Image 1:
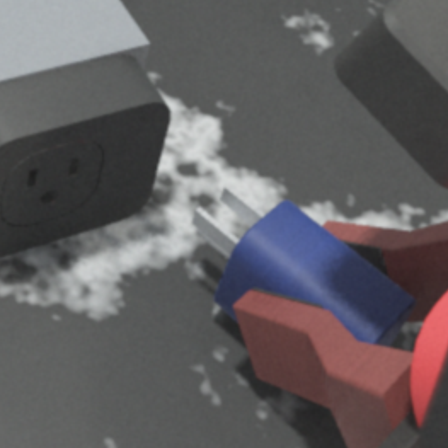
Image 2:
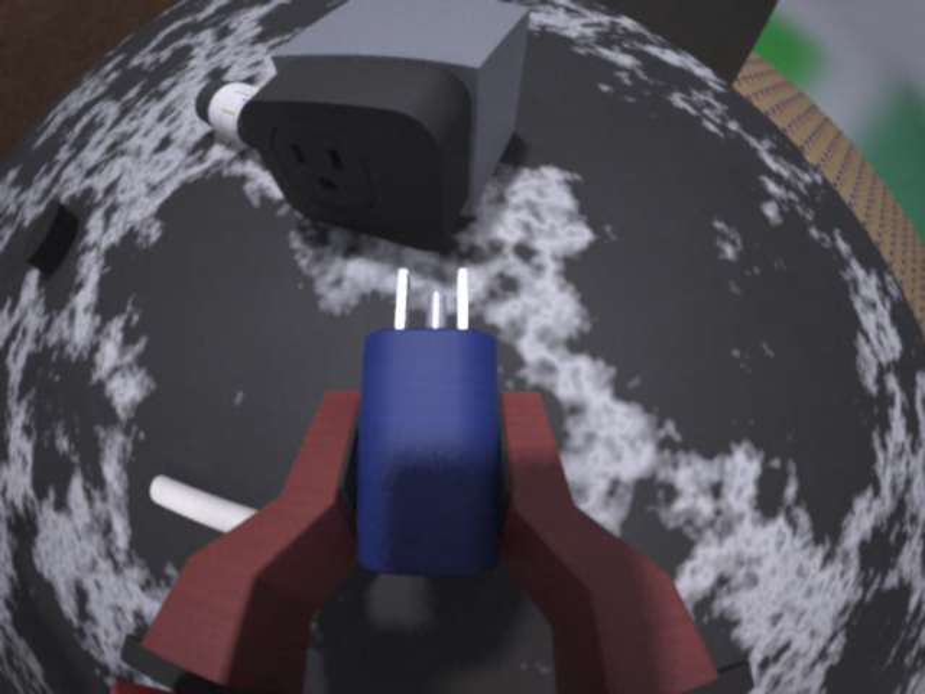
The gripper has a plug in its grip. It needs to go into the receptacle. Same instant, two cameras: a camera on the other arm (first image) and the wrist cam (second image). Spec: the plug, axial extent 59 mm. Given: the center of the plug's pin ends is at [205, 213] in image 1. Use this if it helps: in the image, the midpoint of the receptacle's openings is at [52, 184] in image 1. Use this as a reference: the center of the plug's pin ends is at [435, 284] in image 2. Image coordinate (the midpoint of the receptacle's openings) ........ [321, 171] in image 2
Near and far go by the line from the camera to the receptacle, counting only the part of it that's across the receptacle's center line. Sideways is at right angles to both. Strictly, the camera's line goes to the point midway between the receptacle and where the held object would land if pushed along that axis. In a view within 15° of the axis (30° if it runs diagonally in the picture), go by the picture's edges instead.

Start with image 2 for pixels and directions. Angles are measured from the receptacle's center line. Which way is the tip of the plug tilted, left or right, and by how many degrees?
Left, 19 degrees
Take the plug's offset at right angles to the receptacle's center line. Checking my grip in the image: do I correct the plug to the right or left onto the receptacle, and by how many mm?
Left, 40 mm
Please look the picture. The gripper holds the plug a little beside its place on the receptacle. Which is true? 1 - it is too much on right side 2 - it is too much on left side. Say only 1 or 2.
1
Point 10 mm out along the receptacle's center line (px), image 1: [67, 211]
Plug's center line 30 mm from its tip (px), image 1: [288, 282]
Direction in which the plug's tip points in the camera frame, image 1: [-0.69, -0.57, 0.45]
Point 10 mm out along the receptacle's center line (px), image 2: [302, 197]
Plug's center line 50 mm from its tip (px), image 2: [432, 509]
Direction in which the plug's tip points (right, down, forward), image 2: [0.00, -0.96, 0.28]
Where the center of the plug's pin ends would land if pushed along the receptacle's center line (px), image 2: [463, 224]
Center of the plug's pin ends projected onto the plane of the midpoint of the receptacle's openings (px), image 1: [174, 166]
